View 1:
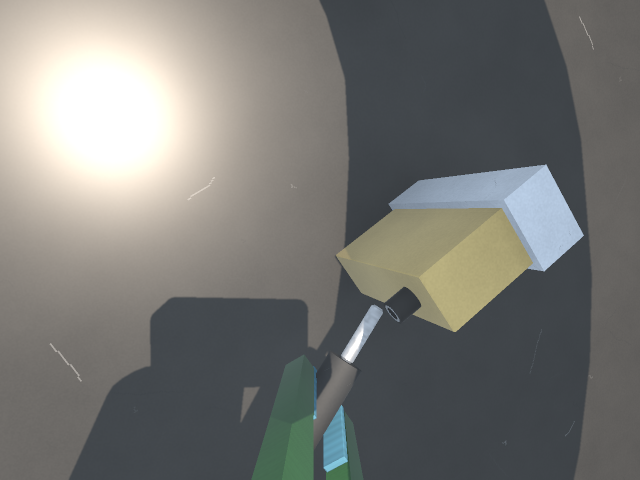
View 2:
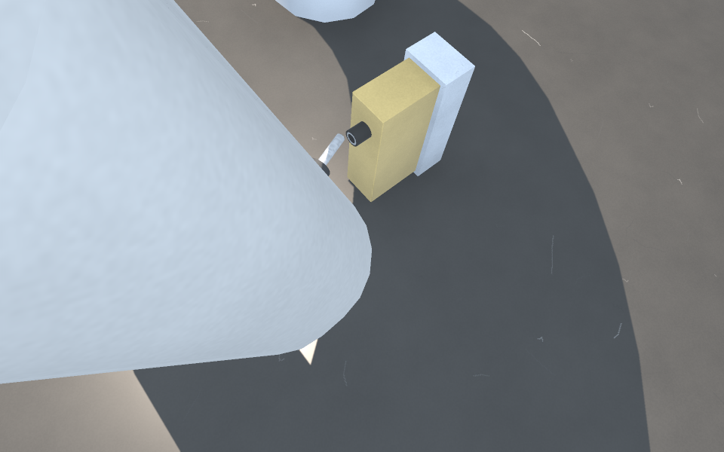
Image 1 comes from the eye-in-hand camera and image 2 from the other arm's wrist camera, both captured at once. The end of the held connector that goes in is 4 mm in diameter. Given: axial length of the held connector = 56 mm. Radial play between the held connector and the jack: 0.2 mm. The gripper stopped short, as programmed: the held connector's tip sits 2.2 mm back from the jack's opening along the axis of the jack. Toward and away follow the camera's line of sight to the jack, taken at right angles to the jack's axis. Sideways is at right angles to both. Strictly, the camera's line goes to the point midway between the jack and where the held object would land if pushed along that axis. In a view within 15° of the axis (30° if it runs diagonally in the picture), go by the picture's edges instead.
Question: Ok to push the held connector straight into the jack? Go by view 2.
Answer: No. Swing the held connector's back end 17.9 degrees up in the image and 10.0 degrees away from the camera, pivoting on its leading end. Shift the held connector 3 mm down in the image and 3 mm towards the camera. Then push it straight in.
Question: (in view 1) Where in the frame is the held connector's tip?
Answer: x=378, y=307
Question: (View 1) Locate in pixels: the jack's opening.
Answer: x=392, y=313
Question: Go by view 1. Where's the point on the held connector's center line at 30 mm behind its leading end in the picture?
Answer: x=323, y=397
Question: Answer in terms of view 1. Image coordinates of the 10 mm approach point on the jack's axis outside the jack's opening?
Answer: x=366, y=335
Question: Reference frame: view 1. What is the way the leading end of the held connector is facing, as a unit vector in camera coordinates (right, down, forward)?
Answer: [0.53, -0.84, 0.12]
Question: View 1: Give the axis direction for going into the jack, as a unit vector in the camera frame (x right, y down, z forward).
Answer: [0.78, -0.59, 0.21]
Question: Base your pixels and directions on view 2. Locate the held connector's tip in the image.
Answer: x=341, y=136
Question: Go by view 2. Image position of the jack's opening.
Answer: x=351, y=138
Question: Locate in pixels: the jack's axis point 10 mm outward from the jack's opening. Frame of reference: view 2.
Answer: x=332, y=150
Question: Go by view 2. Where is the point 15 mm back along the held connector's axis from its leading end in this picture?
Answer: x=322, y=161
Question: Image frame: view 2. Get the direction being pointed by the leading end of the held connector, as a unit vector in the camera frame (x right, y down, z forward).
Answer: [0.49, -0.77, 0.40]
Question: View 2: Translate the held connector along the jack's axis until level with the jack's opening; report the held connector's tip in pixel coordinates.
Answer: x=345, y=133
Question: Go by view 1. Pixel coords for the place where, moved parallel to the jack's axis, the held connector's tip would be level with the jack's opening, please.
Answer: x=384, y=302
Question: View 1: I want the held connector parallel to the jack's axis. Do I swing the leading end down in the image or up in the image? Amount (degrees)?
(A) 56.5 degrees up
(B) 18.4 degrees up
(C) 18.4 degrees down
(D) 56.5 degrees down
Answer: C
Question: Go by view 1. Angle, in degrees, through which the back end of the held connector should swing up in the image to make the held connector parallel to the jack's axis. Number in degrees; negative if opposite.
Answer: 18.4
